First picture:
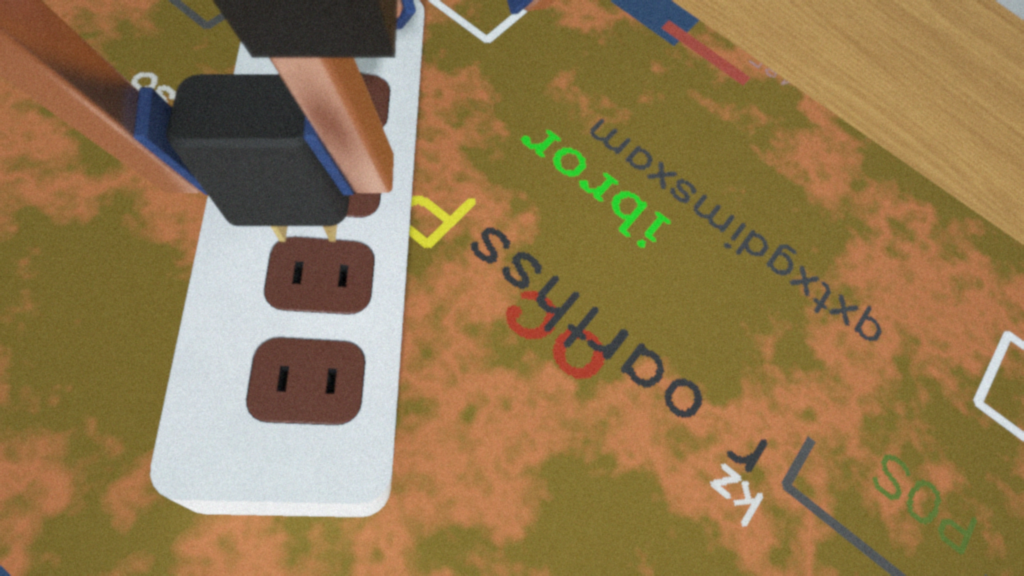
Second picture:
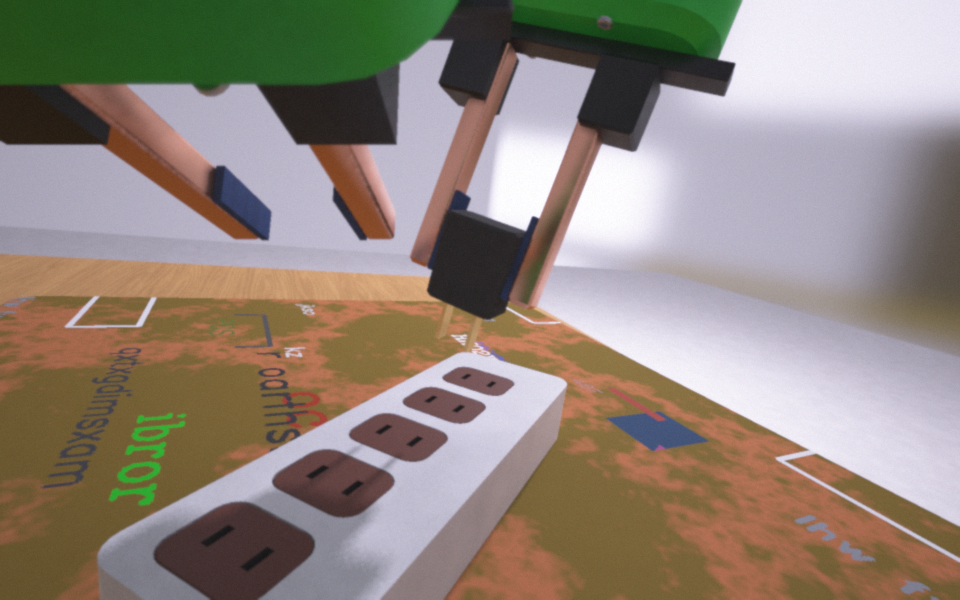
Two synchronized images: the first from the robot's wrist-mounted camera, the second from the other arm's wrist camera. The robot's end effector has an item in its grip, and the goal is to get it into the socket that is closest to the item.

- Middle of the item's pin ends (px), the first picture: [309, 231]
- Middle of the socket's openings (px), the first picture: [320, 274]
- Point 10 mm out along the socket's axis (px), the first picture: [317, 258]
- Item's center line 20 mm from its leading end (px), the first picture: [286, 188]
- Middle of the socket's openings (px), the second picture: [444, 403]
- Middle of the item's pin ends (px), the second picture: [453, 343]
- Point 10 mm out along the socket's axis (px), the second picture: [447, 380]
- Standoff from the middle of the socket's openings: 25.4 mm
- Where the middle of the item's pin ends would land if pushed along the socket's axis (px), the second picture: [446, 404]
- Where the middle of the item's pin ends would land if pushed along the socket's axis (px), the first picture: [318, 273]

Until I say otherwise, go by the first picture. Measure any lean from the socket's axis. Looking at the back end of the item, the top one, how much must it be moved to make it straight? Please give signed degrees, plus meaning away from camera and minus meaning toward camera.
-3°

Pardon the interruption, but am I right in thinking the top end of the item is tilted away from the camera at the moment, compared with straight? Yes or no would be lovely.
Yes

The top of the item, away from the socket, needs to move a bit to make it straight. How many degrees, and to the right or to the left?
9° to the right

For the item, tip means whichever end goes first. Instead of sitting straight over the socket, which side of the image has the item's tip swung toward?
Right

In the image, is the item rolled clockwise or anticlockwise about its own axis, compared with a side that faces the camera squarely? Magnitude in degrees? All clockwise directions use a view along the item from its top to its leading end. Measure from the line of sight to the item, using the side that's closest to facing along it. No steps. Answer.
30° clockwise

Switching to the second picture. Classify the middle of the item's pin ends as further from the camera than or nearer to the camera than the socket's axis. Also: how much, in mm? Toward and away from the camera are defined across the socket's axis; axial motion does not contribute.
0.4 mm nearer
